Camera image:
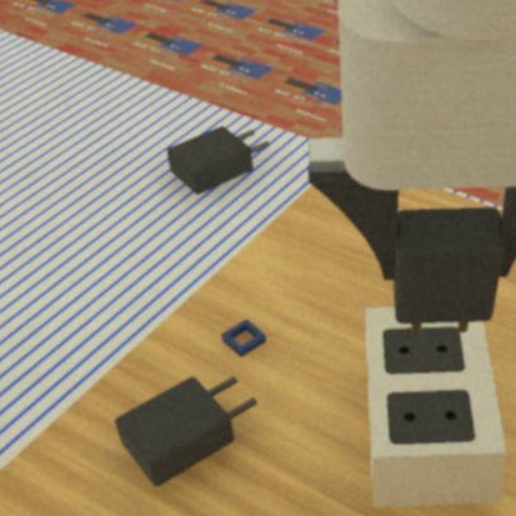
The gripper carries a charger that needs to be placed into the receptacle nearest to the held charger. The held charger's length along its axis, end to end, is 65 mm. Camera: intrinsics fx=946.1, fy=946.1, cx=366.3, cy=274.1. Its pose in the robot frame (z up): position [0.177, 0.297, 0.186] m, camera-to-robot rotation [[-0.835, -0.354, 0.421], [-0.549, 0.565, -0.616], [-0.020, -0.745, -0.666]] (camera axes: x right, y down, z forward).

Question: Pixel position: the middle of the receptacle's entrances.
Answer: (430, 416)
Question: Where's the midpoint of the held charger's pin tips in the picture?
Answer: (439, 329)
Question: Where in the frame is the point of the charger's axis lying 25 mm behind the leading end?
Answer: (443, 293)
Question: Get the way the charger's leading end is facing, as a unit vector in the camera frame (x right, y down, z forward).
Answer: [0.00, 0.60, 0.80]
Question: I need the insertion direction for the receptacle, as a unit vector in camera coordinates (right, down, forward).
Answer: [0.02, 0.75, 0.67]
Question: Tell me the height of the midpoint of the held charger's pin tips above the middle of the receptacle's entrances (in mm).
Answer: 69.4
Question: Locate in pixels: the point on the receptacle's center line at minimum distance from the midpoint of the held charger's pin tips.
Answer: (434, 309)
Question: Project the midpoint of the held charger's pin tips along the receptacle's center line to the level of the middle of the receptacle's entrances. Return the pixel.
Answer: (434, 436)
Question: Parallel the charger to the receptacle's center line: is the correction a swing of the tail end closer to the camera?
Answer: No
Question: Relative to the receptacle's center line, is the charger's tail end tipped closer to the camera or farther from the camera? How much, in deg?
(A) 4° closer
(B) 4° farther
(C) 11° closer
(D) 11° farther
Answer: C
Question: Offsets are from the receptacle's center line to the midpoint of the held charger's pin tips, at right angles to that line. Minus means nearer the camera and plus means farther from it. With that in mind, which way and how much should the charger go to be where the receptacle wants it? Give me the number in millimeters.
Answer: +12.0 mm
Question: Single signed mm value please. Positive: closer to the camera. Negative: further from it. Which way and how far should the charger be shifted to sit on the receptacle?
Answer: -12.0
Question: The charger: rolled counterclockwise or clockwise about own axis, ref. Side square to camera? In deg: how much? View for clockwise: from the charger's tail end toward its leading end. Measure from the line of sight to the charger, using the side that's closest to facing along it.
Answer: 9° counterclockwise
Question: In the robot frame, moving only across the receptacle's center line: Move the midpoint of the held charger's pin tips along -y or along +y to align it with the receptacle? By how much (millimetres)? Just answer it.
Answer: 9.3 mm -y
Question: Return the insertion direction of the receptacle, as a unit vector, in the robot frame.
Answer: [0.00, 0.00, -1.00]
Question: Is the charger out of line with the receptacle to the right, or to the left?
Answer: right
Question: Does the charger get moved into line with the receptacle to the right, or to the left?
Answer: left
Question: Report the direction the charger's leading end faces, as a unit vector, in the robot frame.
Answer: [0.12, -0.15, -0.98]
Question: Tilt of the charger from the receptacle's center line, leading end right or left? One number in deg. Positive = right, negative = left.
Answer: -2
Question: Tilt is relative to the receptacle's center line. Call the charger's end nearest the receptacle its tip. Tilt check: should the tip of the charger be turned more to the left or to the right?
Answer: right
